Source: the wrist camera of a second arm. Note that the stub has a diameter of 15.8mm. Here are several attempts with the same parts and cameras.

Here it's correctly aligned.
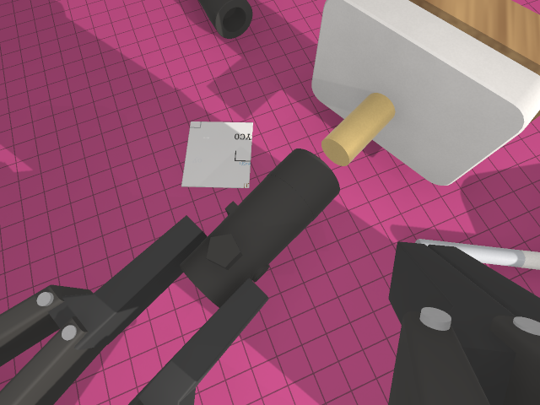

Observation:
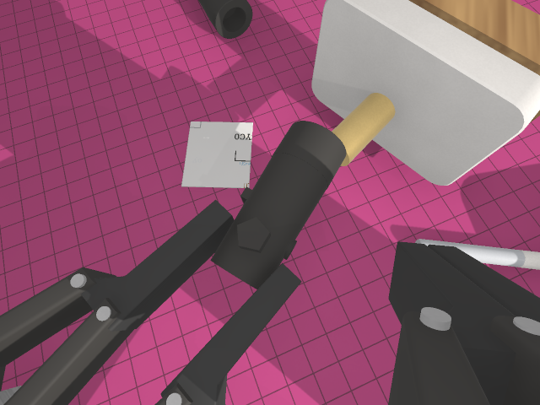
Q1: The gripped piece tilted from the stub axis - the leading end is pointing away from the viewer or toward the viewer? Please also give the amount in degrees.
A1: 0°
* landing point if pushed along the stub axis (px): (322,137)
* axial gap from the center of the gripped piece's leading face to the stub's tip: 0.32 cm

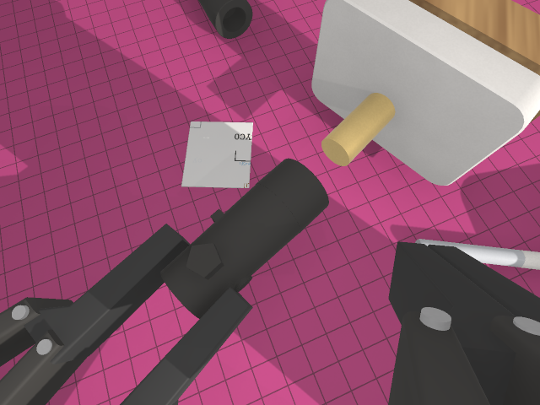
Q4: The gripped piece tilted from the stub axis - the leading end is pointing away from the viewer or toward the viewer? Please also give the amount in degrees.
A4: 0°
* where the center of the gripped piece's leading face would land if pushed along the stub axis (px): (335,152)
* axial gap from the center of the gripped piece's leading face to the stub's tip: 2.06 cm

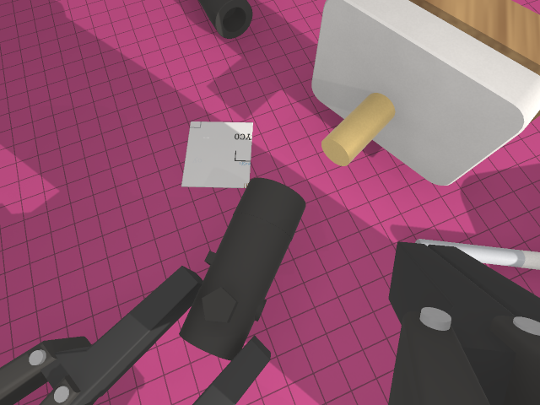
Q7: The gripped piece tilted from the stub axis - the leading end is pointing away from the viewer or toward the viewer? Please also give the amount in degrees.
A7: away, 5°
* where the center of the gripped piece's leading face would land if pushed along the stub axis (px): (322,149)
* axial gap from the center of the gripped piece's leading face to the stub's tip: 3.08 cm

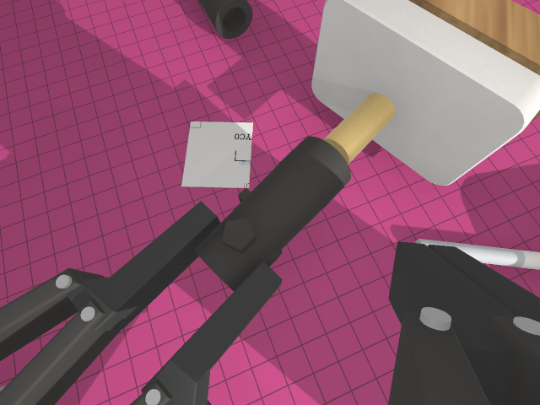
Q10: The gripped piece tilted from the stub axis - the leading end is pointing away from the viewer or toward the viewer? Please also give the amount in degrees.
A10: 0°
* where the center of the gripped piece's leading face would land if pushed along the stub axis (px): (334,152)
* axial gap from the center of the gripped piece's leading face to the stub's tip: 0.59 cm

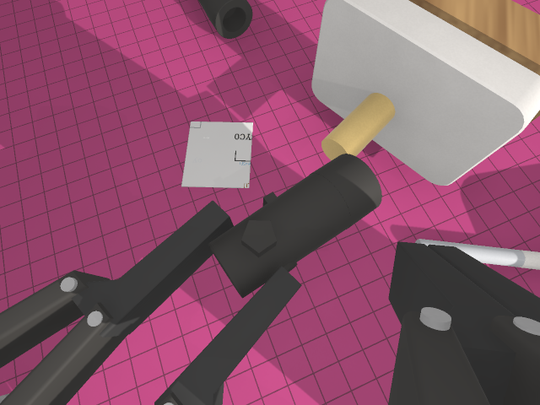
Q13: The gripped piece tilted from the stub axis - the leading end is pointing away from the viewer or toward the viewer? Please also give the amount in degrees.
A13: away, 3°
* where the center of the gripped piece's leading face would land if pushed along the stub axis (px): (363,174)
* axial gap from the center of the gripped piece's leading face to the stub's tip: 0.45 cm
